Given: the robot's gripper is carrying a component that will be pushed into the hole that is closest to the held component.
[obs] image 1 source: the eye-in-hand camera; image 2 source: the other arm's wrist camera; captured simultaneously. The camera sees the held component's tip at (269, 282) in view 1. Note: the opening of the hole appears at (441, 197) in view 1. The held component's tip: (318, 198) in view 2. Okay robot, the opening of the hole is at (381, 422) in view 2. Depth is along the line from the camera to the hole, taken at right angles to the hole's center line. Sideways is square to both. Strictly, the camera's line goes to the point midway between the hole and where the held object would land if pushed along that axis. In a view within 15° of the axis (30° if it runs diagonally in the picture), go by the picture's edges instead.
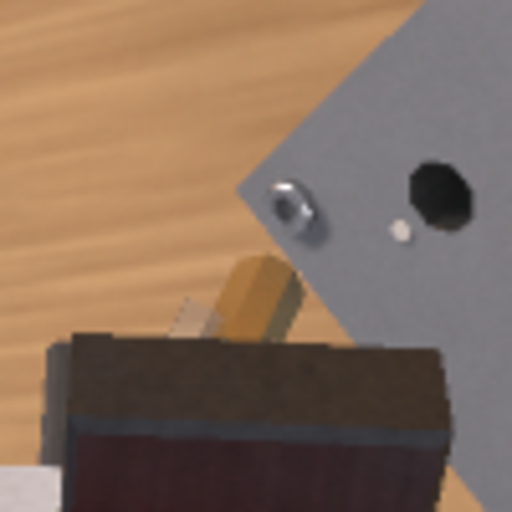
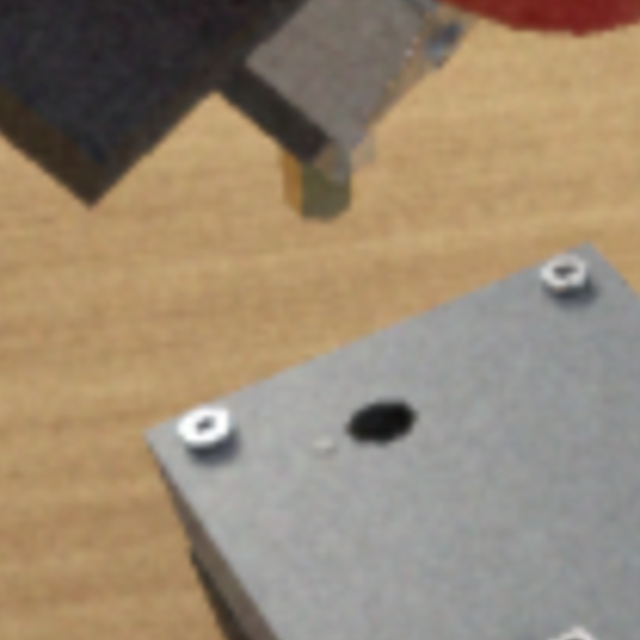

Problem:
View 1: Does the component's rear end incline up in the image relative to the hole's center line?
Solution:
no
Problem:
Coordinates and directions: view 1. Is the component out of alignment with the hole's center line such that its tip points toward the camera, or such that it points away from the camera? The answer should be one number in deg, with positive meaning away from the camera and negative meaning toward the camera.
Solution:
+8
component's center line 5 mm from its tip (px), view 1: (251, 318)
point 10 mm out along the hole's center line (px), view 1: (384, 237)
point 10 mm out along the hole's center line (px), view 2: (358, 347)
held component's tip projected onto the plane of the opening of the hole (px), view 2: (382, 406)
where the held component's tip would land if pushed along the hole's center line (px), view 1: (432, 171)
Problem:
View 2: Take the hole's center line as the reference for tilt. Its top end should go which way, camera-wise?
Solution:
Away from the camera.
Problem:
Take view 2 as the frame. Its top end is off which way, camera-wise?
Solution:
Toward the camera.
